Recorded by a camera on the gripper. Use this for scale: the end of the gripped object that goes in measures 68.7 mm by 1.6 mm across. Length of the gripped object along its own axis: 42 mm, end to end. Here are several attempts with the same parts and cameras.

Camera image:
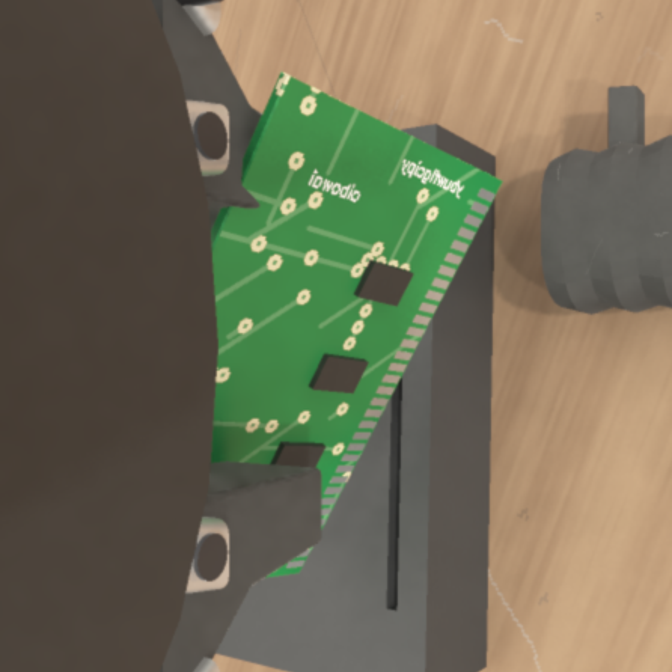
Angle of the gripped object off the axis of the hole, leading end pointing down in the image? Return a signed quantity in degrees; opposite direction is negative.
4
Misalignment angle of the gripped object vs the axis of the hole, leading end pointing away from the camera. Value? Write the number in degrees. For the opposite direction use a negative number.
-7
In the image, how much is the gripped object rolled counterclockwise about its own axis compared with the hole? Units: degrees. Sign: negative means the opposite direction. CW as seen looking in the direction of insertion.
-30
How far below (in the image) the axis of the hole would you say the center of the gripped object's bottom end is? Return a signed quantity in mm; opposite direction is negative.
-0.6
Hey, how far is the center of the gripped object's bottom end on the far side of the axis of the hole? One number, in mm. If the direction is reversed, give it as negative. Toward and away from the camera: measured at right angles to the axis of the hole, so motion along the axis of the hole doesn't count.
-3.1
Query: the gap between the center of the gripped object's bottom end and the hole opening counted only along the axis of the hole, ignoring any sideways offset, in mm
6.4

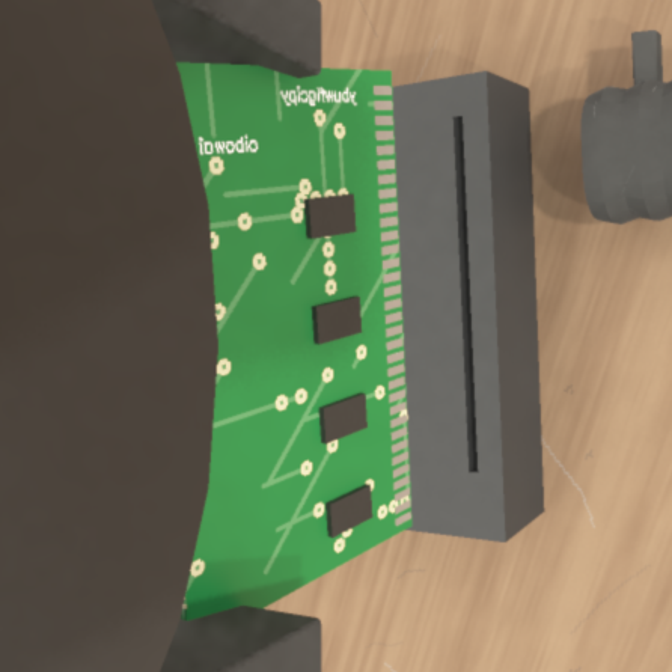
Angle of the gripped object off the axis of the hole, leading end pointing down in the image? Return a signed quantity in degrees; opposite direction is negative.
-5
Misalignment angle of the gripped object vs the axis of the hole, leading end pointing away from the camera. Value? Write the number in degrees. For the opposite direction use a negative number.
-13
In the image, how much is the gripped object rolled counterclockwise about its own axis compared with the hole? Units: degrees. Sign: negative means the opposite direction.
-5
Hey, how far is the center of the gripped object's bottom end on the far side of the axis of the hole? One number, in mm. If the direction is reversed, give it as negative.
-7.8
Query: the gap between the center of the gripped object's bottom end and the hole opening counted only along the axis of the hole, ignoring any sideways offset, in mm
40.0

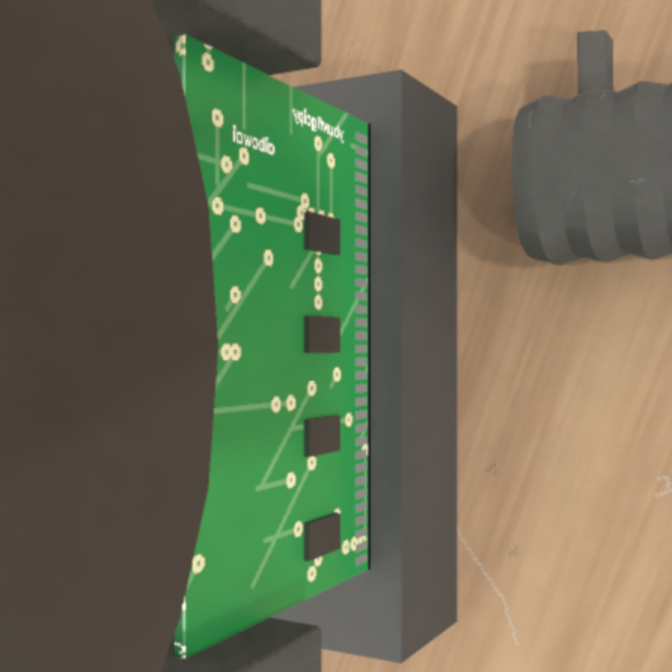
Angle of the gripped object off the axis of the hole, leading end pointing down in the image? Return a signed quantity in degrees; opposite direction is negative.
0
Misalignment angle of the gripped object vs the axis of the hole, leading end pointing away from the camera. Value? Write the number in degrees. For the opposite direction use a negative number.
0
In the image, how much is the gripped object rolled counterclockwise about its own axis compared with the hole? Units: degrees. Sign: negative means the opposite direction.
0
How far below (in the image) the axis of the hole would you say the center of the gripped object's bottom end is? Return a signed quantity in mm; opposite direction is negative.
0.0
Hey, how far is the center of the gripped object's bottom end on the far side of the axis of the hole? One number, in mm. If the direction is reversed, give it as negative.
0.0
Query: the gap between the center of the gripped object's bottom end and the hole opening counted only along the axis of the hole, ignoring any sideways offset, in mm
0.6

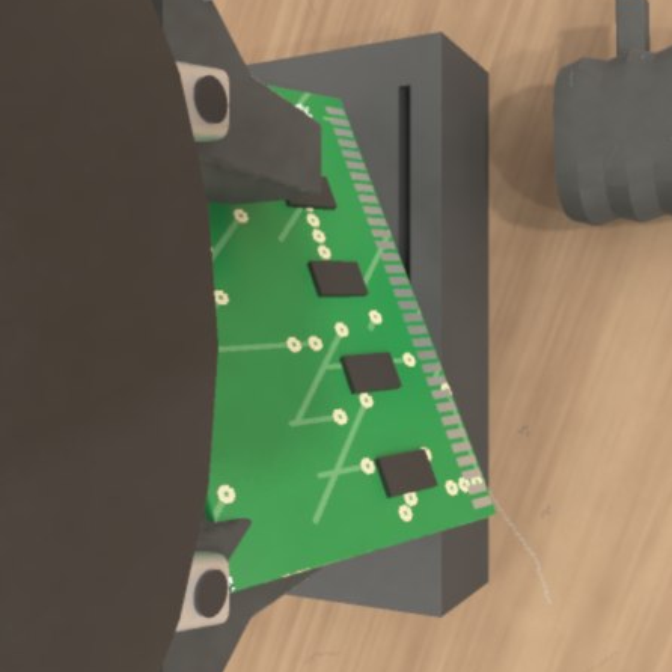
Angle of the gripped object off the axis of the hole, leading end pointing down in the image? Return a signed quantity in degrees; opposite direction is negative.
-6
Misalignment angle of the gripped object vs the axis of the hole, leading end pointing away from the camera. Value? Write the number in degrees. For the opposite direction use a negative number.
-20
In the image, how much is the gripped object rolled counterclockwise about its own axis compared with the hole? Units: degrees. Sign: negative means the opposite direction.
26
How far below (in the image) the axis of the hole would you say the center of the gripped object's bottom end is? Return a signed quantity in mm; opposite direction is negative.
-2.0
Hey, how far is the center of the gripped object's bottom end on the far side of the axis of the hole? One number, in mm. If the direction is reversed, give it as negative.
-3.7
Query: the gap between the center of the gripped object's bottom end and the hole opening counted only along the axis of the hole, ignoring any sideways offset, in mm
6.5

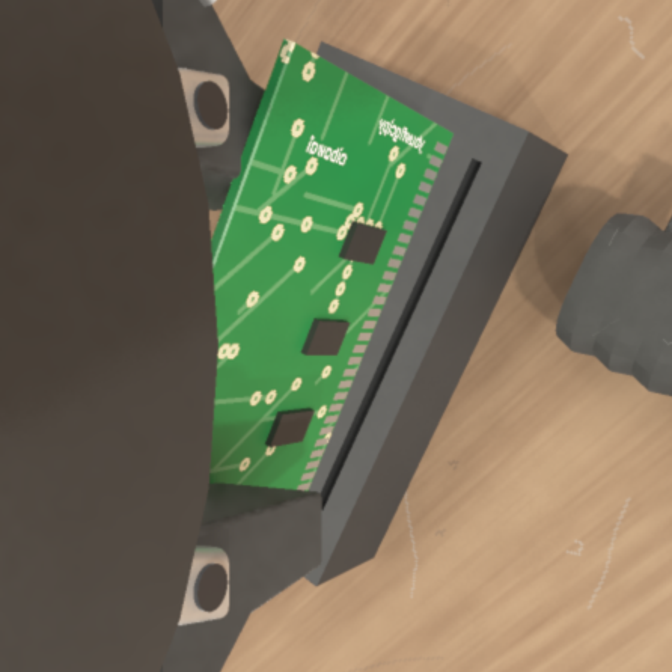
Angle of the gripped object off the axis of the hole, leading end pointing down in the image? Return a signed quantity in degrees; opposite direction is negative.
2
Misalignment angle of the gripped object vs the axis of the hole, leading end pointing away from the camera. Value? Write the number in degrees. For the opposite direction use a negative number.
1
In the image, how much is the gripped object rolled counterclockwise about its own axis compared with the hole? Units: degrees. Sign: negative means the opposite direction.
3
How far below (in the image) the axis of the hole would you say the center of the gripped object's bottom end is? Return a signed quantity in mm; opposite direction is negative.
-0.2
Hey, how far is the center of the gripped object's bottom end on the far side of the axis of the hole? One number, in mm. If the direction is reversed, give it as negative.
-4.6
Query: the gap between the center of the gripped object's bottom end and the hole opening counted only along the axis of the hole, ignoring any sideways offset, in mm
18.4

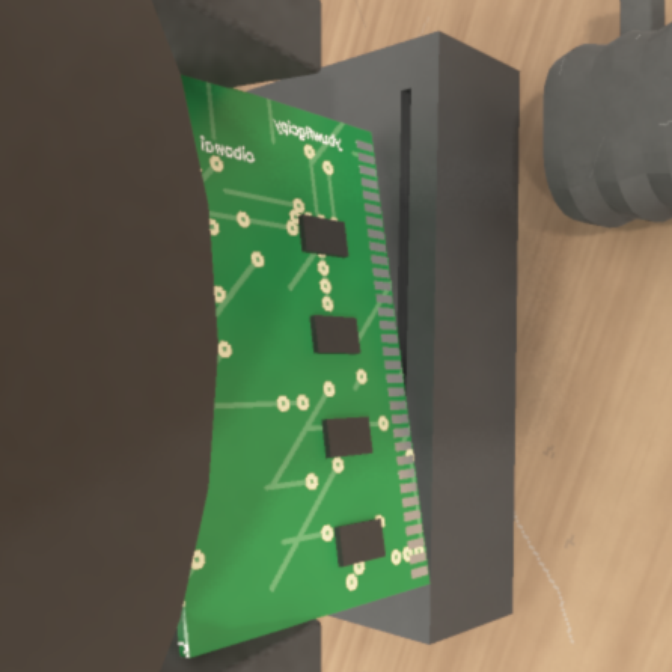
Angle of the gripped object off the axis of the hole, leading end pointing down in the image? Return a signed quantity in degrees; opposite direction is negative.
0
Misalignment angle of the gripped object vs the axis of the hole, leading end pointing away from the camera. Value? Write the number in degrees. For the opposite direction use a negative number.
1
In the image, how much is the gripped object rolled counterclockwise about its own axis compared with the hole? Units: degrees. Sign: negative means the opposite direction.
11
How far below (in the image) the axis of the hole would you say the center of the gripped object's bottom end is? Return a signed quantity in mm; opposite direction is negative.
5.4
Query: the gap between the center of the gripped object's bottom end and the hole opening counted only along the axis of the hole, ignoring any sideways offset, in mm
1.1

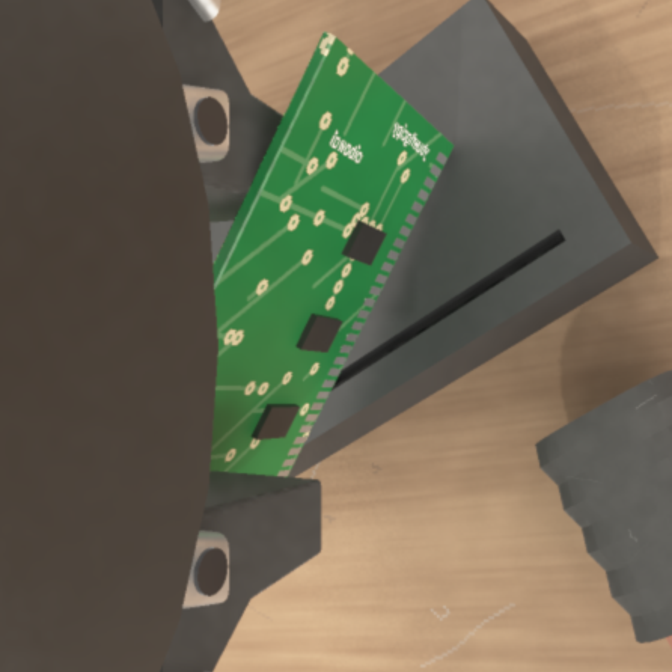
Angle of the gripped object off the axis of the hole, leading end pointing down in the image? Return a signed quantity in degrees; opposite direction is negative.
3
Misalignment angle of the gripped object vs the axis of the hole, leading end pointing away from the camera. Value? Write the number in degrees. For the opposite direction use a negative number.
6
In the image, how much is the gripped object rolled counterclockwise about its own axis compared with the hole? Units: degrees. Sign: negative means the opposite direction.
33
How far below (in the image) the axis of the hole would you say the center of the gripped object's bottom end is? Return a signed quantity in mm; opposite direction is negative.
-1.4
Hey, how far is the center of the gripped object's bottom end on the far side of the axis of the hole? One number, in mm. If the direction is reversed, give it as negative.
2.9
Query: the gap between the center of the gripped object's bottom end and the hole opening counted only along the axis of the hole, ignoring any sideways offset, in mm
3.8

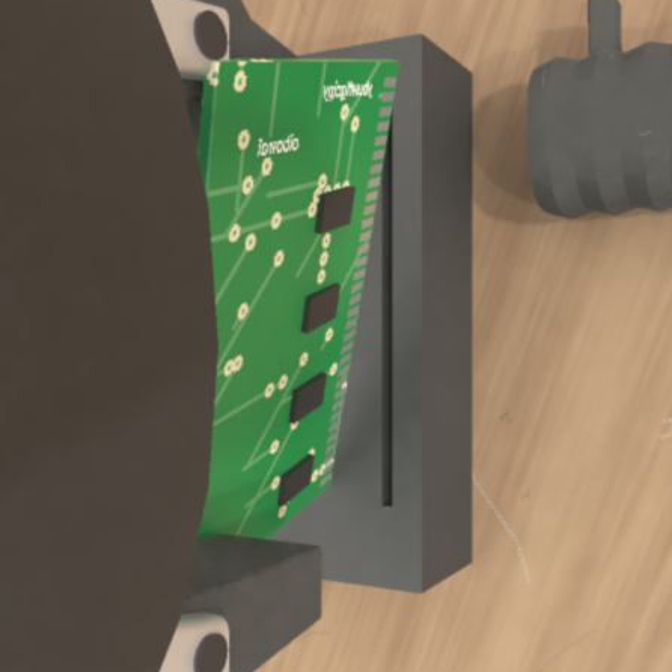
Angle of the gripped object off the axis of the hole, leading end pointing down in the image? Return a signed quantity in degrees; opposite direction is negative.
-17
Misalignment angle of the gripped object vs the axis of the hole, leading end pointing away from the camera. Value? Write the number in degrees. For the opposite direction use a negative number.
3
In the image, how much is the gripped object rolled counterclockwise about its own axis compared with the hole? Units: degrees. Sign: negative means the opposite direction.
-19
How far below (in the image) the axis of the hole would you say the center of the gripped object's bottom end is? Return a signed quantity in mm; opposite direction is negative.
0.0
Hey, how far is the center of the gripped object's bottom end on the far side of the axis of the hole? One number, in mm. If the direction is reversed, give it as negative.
-0.1
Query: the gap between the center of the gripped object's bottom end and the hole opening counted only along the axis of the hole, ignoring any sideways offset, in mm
10.1
